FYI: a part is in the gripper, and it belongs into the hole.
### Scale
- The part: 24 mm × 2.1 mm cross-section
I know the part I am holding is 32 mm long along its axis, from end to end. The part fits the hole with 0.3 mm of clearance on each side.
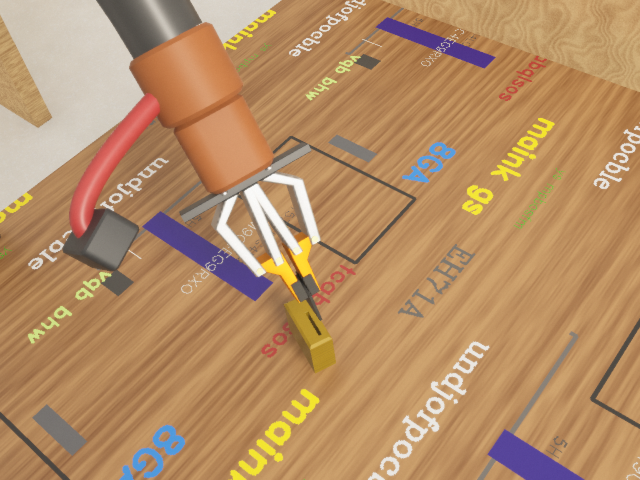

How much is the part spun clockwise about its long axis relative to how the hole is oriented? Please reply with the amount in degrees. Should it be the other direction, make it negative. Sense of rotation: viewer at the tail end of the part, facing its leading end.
-2
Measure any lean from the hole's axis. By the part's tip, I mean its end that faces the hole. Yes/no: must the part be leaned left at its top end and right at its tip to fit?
no
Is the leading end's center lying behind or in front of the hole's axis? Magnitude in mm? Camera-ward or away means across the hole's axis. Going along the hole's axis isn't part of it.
8 mm in front
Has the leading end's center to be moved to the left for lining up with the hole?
yes
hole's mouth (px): (313, 323)
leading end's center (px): (313, 309)
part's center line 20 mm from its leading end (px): (307, 294)
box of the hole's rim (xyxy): [305, 311, 321, 335]
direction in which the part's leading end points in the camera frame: [0.23, 0.61, 0.76]
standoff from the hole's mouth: 31 mm
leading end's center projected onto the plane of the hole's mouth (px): (317, 331)
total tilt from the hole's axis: 8 degrees
